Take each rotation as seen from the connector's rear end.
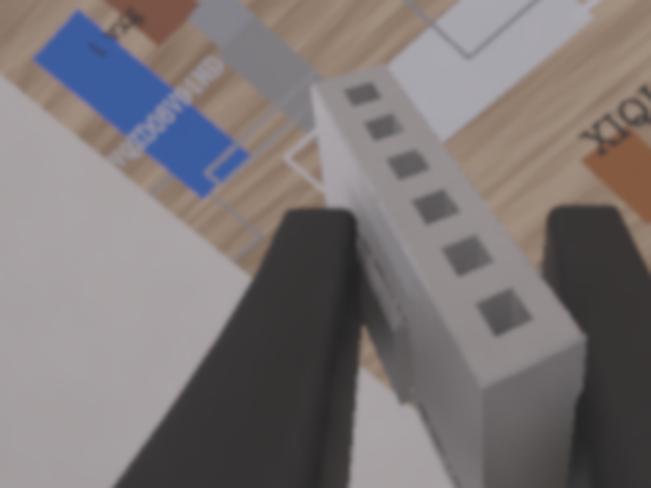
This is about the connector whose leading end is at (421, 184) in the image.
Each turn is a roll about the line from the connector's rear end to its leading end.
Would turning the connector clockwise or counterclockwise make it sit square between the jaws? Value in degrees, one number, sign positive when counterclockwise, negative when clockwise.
26
